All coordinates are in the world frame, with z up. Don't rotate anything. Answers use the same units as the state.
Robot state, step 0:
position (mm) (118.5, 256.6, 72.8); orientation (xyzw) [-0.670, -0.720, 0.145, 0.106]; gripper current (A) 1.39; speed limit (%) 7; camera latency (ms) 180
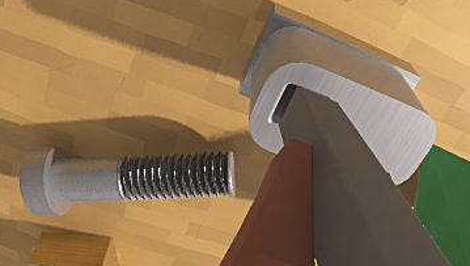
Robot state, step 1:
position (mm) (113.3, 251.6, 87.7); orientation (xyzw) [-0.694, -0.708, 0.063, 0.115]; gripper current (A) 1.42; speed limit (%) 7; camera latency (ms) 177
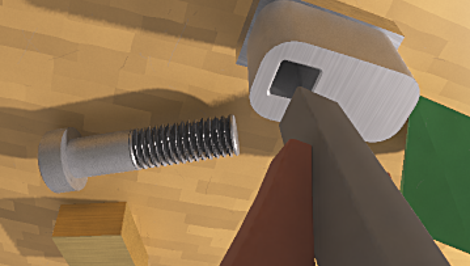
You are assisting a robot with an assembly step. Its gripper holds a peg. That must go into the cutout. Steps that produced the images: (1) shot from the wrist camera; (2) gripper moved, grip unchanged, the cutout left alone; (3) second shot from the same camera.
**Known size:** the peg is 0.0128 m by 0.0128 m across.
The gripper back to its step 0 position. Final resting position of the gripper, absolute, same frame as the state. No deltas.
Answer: (118.5, 256.6, 72.8)
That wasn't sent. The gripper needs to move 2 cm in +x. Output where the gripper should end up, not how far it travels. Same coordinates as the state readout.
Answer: (133.3, 251.6, 87.7)
